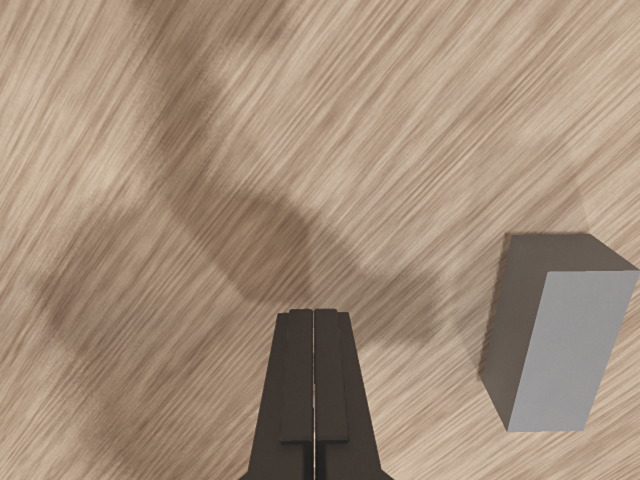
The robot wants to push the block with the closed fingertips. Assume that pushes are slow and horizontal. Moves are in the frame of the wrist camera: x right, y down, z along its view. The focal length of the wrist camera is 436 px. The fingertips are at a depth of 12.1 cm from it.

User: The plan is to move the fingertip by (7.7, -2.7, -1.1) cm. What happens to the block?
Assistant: It slides, and turns clockwise by about 50° (seen from above).
